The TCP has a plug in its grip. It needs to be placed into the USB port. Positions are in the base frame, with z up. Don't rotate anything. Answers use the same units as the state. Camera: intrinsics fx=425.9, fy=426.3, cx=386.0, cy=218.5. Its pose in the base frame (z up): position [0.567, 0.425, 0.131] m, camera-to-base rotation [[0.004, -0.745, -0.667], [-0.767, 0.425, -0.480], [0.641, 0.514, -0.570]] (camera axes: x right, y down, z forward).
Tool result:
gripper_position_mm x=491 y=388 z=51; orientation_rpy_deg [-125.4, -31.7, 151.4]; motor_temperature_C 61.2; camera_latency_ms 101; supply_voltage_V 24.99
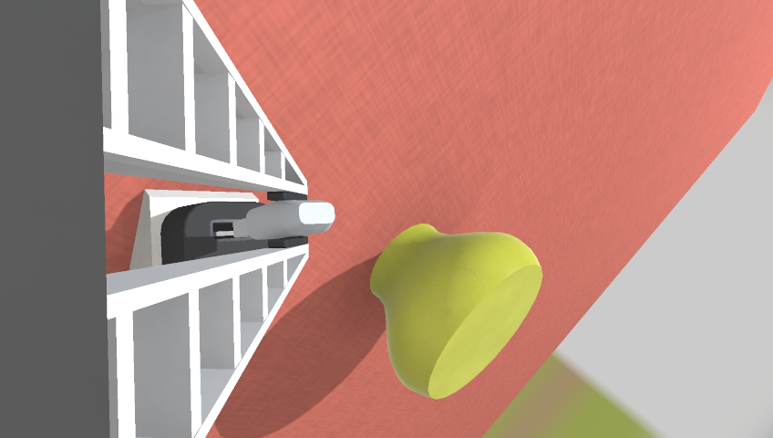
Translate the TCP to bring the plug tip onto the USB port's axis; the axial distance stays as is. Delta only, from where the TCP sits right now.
x=-1 y=-1 z=0
